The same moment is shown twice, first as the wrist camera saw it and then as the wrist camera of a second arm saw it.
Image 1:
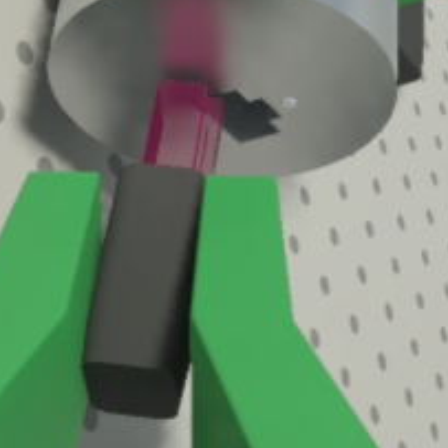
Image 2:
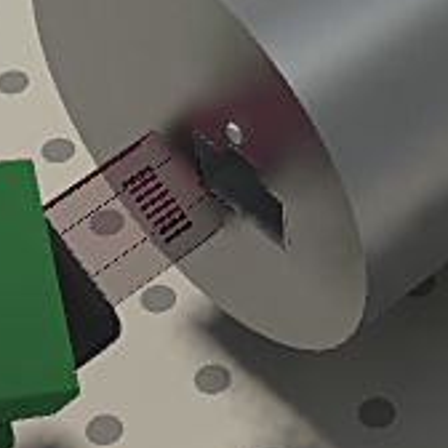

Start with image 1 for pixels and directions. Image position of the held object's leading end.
[184, 103]

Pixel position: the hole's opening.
[238, 117]

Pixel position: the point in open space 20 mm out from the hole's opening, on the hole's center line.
[226, 242]

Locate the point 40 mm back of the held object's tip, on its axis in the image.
[133, 378]

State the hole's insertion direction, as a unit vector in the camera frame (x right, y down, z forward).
[0.07, -0.76, 0.64]

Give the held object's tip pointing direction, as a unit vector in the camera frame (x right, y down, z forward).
[0.12, -0.76, 0.64]

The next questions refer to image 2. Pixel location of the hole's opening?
[241, 193]

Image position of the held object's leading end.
[183, 184]

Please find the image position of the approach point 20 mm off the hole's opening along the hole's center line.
[80, 308]

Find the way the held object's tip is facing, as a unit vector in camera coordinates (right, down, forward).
[0.73, -0.55, 0.40]

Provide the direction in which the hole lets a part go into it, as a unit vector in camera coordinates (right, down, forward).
[0.71, -0.54, 0.45]

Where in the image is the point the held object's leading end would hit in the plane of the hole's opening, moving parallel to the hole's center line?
[192, 177]

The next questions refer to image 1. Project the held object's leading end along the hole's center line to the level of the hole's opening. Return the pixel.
[185, 96]

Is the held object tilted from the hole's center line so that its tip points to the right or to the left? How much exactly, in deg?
Right, 3 deg

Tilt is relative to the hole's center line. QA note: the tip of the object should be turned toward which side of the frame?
Left

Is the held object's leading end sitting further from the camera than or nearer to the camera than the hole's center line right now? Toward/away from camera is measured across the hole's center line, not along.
Nearer

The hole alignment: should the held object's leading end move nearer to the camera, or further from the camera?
Further

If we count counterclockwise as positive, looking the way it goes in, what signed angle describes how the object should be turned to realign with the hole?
32°
